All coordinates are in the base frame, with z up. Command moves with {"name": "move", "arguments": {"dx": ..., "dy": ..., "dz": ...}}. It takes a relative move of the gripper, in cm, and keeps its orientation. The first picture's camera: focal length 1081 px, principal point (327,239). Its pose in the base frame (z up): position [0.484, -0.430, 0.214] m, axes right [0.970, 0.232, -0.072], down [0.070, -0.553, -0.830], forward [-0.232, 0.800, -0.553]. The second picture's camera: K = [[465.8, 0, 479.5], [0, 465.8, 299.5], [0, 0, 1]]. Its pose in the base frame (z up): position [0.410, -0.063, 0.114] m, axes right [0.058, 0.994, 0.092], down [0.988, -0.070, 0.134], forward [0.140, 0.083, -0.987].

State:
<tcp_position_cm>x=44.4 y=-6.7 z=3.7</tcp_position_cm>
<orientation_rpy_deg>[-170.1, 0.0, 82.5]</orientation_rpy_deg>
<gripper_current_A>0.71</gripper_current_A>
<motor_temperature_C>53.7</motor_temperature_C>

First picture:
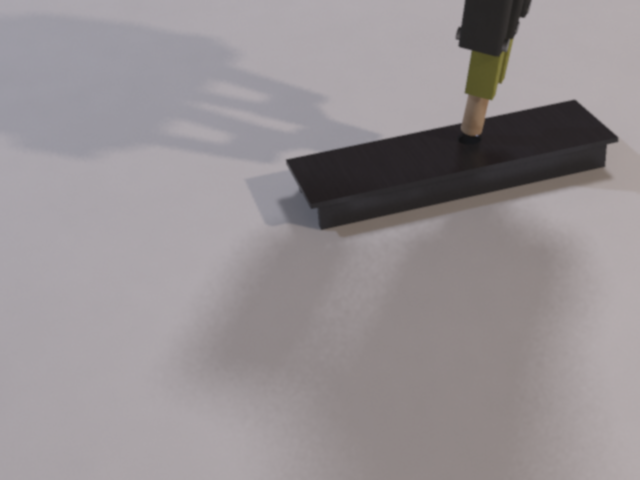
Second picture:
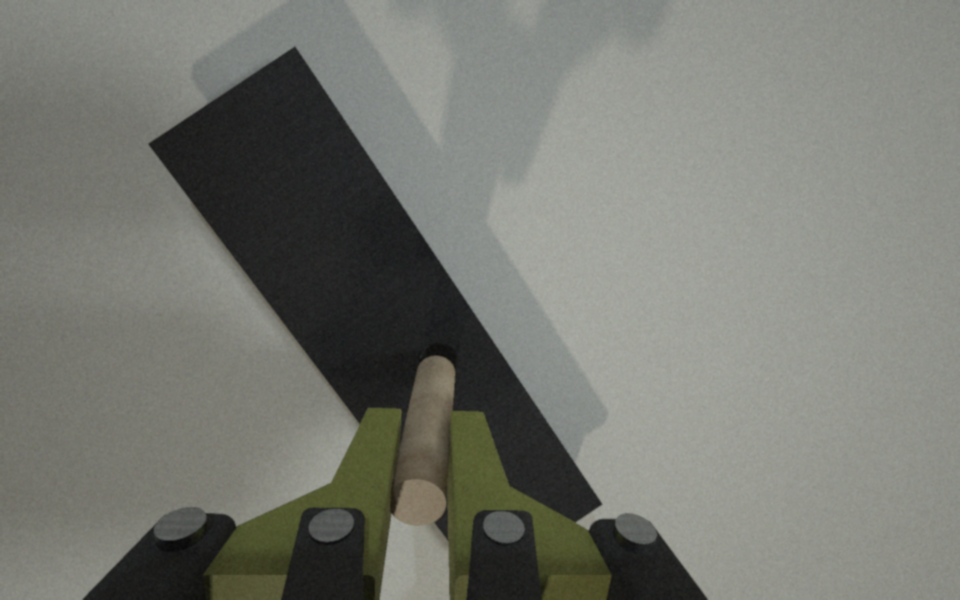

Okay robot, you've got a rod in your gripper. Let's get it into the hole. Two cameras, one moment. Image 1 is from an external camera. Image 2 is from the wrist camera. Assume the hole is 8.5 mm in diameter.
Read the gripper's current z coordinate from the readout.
3.7 cm
